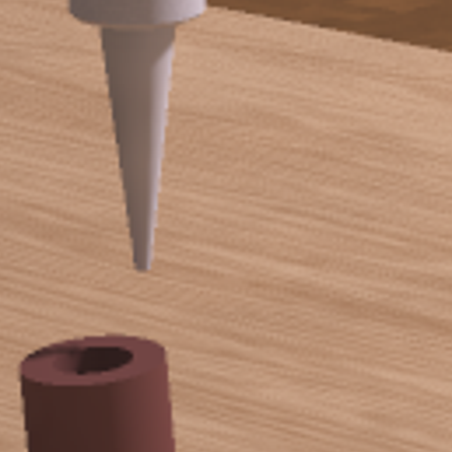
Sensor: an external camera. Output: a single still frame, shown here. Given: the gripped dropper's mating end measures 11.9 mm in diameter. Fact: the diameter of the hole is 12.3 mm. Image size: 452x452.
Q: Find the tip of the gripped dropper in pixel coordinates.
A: (142, 268)
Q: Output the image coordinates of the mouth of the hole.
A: (92, 360)
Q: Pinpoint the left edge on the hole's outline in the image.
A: (51, 364)
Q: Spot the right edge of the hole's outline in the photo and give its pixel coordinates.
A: (133, 355)
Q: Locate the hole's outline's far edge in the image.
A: (91, 346)
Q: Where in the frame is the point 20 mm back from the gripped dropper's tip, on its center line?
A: (140, 144)
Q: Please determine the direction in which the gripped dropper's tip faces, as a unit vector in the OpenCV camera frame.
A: [-0.04, 0.96, 0.27]
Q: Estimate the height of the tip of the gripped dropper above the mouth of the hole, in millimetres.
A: 11.1
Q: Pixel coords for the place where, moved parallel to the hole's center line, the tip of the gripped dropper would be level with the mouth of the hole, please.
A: (149, 336)
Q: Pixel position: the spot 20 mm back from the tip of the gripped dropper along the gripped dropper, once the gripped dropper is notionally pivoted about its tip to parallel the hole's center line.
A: (131, 145)
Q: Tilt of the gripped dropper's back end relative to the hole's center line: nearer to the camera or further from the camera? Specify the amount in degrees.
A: 1° further
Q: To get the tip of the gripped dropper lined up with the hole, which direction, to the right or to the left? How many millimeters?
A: 8.8 mm left
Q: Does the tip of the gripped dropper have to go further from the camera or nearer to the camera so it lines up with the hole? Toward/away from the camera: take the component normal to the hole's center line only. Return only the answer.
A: nearer
